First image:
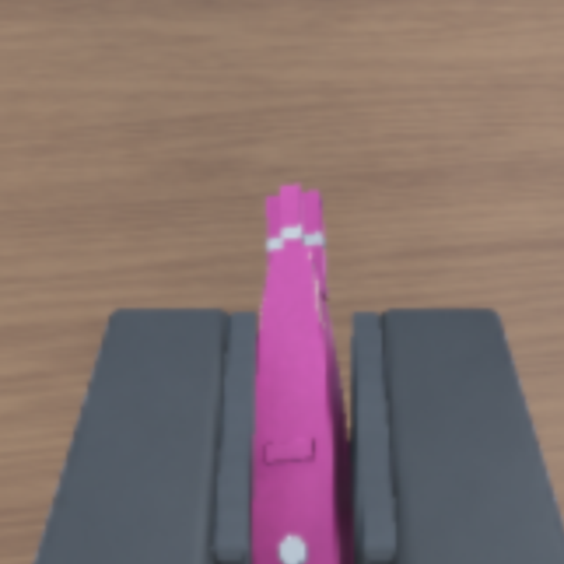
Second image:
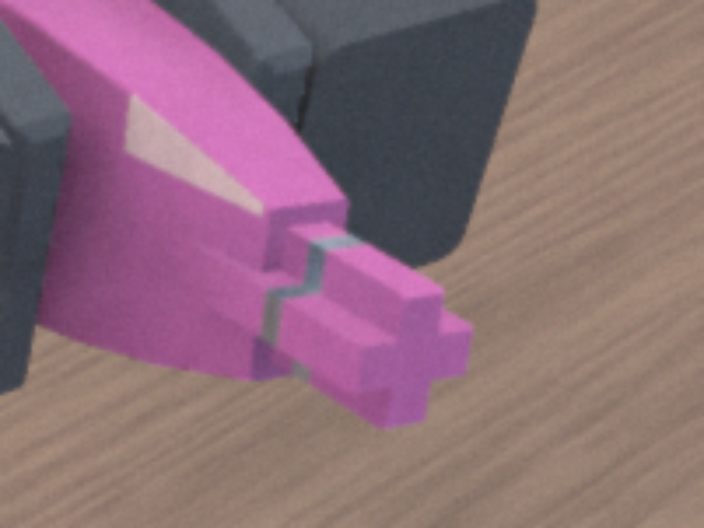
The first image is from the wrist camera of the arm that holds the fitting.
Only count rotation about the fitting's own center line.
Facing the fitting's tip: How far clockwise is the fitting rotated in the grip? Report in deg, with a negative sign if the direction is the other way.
10

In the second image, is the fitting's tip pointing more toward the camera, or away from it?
Toward
